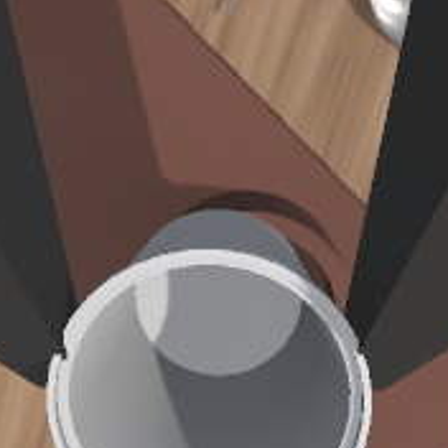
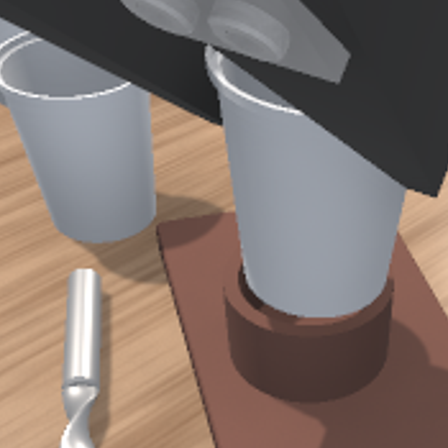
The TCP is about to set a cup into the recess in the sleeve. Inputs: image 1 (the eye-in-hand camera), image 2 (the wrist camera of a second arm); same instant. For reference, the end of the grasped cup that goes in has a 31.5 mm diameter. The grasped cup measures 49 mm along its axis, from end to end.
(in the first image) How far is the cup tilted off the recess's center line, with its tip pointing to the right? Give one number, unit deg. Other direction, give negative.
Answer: 1

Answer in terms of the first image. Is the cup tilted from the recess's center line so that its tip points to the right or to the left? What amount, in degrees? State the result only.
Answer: 1° right

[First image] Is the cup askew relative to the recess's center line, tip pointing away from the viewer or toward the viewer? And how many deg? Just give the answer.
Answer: 1° toward

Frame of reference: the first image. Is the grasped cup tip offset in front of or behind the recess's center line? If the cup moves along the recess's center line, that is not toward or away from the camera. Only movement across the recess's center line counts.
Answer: In front

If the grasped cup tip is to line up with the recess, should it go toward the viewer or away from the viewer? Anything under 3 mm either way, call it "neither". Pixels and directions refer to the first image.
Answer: Away
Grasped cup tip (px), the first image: (218, 296)
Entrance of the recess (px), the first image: (248, 317)
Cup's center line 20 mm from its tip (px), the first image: (215, 333)
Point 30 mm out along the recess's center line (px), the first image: (252, 373)
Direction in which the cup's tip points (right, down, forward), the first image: [0.04, -0.32, 0.95]
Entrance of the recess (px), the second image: (309, 277)
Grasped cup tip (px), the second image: (316, 270)
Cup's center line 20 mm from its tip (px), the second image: (319, 194)
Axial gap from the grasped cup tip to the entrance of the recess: 9 mm
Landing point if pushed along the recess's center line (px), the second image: (316, 301)
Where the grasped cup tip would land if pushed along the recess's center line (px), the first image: (218, 282)
